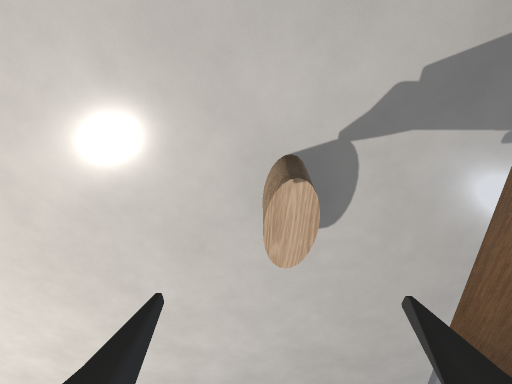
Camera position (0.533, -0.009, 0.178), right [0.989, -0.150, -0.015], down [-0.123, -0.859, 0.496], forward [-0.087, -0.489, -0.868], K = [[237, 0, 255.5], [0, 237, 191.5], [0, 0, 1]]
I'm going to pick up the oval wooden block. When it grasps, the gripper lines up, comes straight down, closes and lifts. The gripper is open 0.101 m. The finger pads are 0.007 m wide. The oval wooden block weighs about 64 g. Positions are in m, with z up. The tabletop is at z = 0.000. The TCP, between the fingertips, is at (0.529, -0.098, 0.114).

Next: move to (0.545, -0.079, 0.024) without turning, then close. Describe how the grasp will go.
It slips out as the fingers close.
